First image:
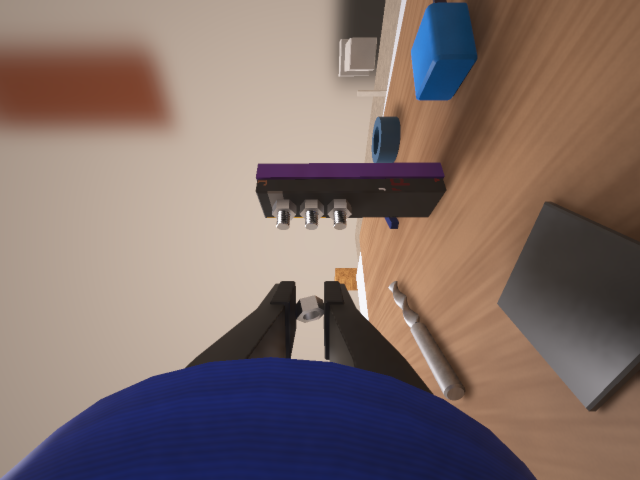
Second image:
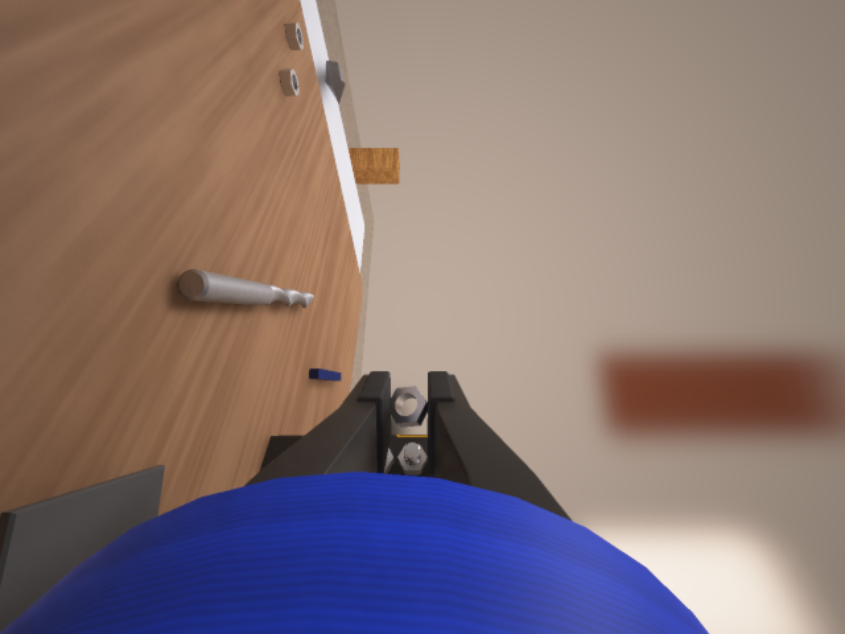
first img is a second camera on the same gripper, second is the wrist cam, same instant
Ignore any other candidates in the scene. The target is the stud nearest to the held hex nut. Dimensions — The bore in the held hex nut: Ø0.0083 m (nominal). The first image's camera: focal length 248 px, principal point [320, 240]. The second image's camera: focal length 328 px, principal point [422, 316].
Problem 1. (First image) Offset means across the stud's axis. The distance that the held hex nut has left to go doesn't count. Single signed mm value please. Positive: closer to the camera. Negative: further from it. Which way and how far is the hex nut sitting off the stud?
2.2
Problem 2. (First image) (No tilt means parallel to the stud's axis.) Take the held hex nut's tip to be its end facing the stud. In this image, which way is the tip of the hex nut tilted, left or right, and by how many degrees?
Left, 14 degrees
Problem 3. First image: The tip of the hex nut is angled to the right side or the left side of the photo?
It is angled to the left side.
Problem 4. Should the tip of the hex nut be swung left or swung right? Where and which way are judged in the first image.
It should be swung right.
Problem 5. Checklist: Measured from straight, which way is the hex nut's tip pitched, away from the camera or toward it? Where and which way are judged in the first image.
The tip is pitched 13° away from the camera.
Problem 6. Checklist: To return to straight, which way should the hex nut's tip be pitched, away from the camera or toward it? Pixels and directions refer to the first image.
The tip should be pitched 13° toward the camera.
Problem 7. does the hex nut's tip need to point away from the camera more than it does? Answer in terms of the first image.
no
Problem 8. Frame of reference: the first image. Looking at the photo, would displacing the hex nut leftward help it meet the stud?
No
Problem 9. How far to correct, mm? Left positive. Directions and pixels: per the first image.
-0.9 mm
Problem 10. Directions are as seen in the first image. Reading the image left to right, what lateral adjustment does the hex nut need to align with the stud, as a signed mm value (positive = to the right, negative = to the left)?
+0.9 mm
